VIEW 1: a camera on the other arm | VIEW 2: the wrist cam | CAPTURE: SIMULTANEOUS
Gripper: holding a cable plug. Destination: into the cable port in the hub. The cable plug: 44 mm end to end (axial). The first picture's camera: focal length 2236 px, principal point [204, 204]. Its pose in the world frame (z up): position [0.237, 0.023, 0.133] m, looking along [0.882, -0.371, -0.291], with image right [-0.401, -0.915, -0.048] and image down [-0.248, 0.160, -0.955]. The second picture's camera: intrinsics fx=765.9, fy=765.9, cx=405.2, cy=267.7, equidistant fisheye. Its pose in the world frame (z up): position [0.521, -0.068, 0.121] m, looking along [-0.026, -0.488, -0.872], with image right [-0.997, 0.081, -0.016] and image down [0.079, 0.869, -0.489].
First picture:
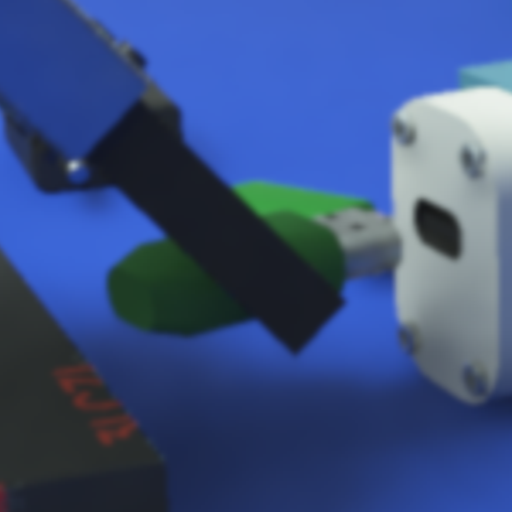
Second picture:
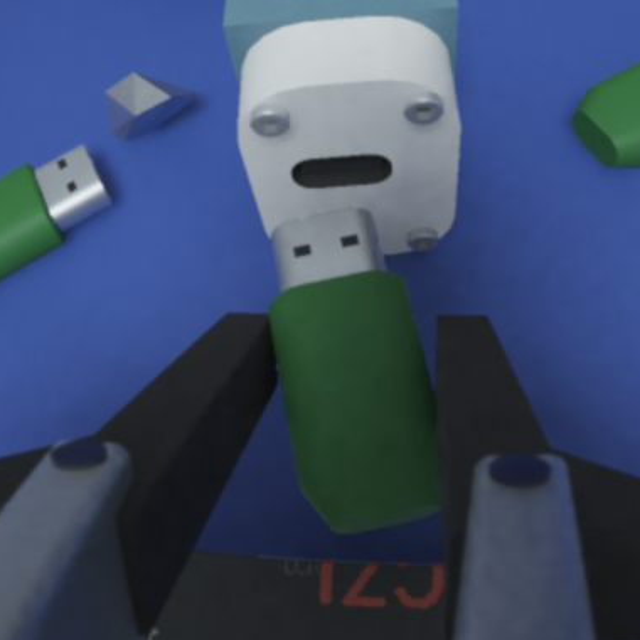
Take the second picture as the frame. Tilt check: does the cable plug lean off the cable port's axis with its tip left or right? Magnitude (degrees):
Left, 8 deg

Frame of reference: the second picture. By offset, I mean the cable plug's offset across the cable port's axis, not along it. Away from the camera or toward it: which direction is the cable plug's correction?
Toward the camera.

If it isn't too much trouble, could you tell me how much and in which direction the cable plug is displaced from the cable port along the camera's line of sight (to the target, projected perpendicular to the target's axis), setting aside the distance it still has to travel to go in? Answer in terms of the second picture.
1 mm away from the camera

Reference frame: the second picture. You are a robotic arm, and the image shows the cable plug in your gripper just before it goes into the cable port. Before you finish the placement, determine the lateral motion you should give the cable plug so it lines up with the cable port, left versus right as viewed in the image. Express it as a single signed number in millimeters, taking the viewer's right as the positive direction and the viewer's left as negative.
+3 mm

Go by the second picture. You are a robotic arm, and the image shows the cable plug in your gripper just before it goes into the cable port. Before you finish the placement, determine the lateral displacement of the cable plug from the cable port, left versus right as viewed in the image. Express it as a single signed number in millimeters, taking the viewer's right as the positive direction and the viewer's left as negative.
-3 mm

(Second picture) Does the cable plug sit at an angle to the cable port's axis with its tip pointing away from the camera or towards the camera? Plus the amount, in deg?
Away, 1 deg
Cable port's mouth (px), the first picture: [437, 228]
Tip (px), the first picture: [374, 238]
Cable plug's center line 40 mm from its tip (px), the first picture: [153, 292]
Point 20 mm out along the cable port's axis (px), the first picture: [322, 250]
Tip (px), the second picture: [322, 227]
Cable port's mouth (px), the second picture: [341, 171]
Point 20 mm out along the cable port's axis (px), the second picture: [347, 286]
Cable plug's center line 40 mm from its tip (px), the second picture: [379, 490]
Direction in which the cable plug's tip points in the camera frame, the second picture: [-0.23, -0.85, 0.48]
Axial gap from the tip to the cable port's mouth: 9 mm
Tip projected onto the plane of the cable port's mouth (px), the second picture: [320, 176]
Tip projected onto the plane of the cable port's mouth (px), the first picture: [427, 228]

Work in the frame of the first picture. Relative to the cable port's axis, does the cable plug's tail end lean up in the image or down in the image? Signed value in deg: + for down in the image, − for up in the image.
3

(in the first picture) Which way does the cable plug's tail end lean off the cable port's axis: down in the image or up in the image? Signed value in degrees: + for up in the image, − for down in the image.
-3

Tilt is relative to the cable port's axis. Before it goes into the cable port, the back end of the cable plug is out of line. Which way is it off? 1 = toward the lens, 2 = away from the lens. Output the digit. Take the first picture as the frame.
1

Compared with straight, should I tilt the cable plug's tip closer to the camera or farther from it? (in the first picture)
Closer to the camera.
